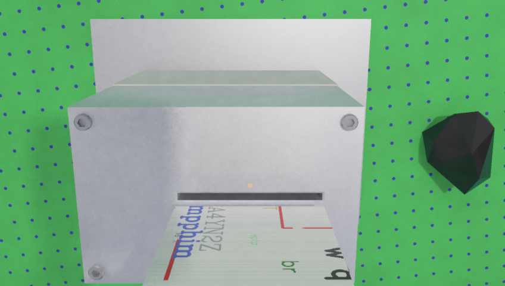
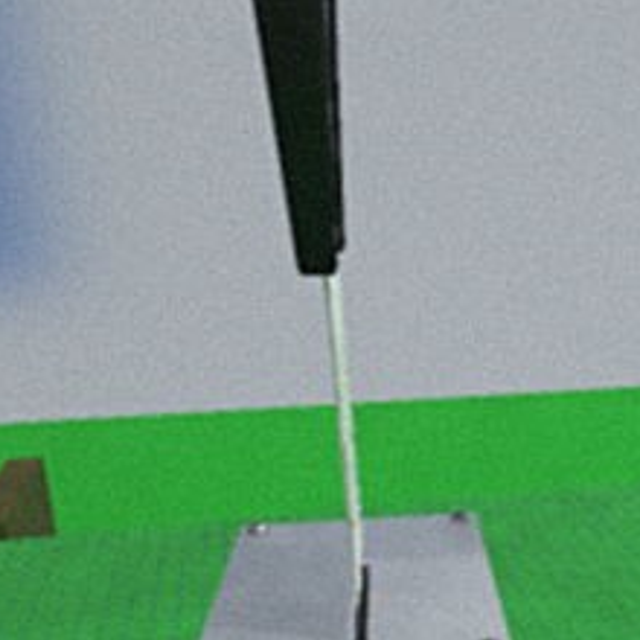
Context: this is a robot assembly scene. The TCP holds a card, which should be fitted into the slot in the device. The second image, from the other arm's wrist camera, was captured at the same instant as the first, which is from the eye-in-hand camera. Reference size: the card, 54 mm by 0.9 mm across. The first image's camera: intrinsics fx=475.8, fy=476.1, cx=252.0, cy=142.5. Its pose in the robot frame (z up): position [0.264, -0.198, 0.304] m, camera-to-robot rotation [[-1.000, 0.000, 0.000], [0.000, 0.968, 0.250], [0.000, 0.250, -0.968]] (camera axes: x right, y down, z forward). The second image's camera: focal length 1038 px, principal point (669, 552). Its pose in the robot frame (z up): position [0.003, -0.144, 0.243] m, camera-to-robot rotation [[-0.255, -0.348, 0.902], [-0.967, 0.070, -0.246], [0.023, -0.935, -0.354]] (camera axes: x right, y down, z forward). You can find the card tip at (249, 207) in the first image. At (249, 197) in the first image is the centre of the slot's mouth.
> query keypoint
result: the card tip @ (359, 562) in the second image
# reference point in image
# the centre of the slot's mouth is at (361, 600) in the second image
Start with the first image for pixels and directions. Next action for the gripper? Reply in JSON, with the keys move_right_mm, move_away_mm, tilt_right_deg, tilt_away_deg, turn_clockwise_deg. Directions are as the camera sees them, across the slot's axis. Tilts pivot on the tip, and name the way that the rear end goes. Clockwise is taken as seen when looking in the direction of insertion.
{"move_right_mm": 0.1, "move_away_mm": 0.3, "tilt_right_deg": 0, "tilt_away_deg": 0, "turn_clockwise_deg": 0}
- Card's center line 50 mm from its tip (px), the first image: (248, 280)
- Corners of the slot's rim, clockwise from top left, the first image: (177, 193), (322, 193), (322, 200), (177, 200)
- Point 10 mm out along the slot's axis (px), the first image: (249, 207)
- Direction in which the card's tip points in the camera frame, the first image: [0.00, -0.25, 0.97]
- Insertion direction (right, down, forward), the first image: [0.00, -0.25, 0.97]
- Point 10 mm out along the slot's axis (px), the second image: (358, 565)
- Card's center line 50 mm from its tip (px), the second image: (341, 370)
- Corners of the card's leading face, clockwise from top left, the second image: (358, 530), (362, 530), (359, 600), (355, 601)
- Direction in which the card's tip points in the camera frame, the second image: [-0.02, 0.93, 0.36]
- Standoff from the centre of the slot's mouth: 10.7 mm
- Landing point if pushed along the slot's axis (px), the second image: (362, 600)
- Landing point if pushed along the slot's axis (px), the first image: (249, 196)
